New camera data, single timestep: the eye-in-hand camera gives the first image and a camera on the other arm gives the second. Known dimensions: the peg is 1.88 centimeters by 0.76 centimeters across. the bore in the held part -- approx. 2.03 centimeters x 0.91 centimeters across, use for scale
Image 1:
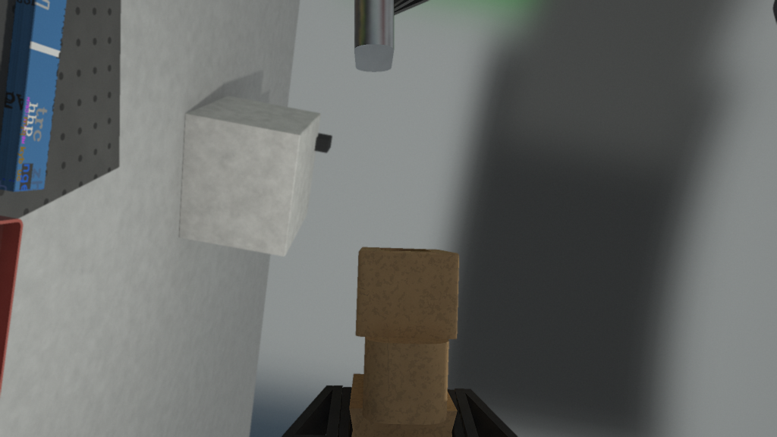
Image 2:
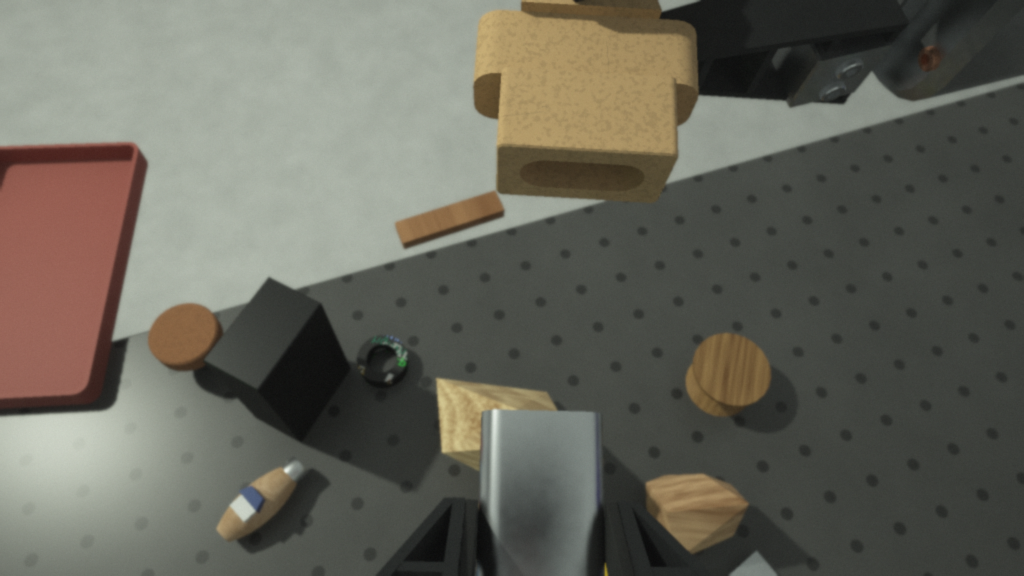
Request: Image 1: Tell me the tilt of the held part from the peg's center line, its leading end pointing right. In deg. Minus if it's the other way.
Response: 2
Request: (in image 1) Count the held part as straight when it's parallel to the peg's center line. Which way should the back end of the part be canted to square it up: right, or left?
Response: It should be canted right.
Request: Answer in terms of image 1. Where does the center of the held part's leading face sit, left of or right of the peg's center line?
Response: Right
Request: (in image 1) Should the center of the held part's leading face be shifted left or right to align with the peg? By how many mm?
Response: Left, 5.9 mm
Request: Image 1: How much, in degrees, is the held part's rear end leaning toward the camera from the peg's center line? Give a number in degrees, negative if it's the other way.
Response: 2
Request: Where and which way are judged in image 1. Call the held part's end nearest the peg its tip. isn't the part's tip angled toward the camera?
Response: no
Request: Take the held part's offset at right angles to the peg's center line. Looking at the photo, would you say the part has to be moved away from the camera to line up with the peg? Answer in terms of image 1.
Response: Yes
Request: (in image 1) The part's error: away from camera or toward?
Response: Toward the camera.
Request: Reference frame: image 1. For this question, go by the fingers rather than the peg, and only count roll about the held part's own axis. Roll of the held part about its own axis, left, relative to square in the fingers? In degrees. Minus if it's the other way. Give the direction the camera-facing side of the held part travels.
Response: 0
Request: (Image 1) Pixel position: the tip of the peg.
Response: x=373, y=59
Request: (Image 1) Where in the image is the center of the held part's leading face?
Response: x=404, y=249
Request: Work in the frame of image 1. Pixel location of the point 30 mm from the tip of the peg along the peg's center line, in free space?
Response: x=373, y=208
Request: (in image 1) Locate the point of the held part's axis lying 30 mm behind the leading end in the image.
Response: x=399, y=408
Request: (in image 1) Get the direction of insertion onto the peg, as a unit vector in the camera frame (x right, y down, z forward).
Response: [0.00, -1.00, 0.00]
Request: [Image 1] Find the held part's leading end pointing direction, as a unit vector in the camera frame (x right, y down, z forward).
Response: [0.03, -1.00, 0.03]
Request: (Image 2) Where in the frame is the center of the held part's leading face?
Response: x=581, y=176
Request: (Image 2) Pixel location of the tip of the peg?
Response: x=541, y=413
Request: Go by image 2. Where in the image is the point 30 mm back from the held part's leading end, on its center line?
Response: x=585, y=25
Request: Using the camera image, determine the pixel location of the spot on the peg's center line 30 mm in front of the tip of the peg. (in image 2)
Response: x=543, y=234
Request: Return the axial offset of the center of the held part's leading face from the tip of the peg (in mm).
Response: 38.0 mm
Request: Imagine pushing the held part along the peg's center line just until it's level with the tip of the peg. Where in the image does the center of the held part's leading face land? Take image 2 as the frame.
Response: x=583, y=409
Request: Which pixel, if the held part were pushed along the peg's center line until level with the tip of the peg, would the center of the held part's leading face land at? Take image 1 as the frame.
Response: x=404, y=50
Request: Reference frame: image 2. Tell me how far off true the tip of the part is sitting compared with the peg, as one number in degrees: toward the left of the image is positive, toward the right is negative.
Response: 2°
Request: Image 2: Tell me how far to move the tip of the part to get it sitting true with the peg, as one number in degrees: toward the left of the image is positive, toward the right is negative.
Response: -2°
